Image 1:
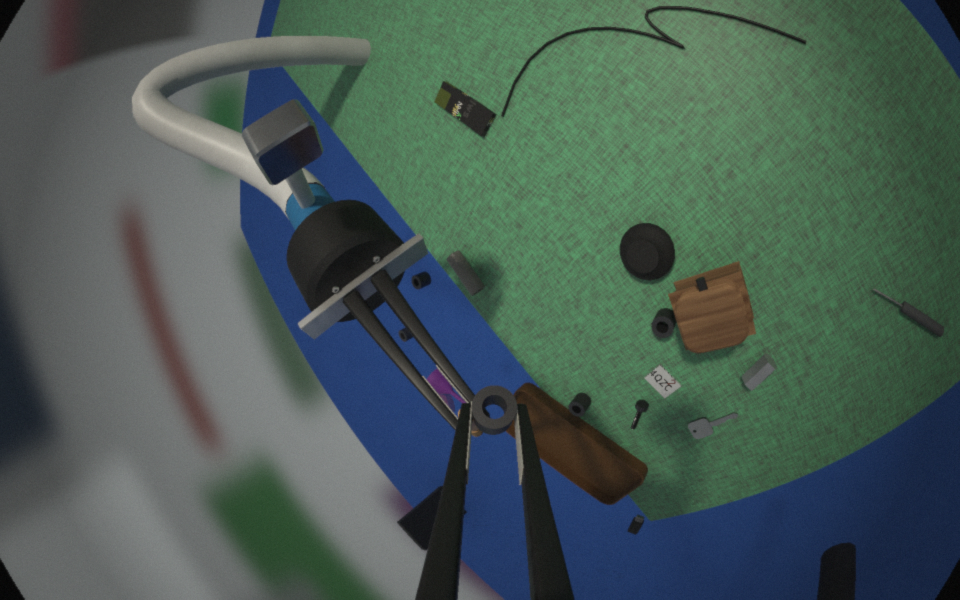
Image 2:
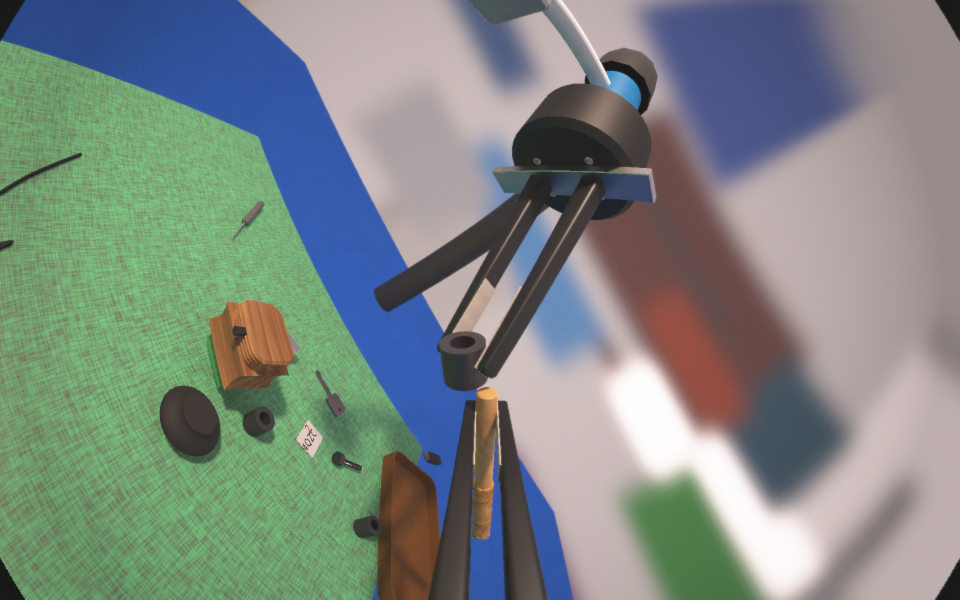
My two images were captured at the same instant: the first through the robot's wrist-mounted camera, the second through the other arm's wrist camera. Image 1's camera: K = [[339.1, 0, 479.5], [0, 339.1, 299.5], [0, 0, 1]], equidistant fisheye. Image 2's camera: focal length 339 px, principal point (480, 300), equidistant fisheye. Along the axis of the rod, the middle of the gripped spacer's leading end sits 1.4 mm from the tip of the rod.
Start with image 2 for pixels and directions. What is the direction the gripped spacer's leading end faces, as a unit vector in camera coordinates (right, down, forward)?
[0.06, 0.92, 0.38]

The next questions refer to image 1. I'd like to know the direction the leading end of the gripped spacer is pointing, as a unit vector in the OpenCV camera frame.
[0.01, 0.52, 0.86]

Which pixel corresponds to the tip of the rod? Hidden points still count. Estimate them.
(466, 414)

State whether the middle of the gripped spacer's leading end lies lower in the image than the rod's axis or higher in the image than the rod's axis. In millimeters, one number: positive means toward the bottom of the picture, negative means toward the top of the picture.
0

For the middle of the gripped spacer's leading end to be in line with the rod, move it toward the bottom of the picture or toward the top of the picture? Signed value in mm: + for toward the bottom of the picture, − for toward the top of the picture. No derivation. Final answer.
0

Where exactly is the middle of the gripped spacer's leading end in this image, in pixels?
(493, 415)

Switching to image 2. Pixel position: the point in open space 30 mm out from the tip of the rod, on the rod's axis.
(489, 331)

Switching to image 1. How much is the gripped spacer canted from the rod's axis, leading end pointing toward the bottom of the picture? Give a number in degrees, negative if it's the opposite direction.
+5

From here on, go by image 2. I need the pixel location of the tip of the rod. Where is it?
(487, 392)

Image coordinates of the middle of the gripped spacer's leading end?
(465, 378)

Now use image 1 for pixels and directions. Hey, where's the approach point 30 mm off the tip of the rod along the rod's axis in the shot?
(462, 407)

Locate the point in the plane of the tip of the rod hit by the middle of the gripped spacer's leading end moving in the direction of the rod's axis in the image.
(493, 415)

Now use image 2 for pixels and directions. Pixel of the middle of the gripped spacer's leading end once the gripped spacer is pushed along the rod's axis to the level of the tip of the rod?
(465, 380)

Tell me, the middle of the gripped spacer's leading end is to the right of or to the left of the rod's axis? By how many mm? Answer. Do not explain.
10 mm left

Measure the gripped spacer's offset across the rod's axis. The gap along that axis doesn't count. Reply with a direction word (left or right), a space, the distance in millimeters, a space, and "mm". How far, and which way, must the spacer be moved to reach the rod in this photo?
right 10 mm
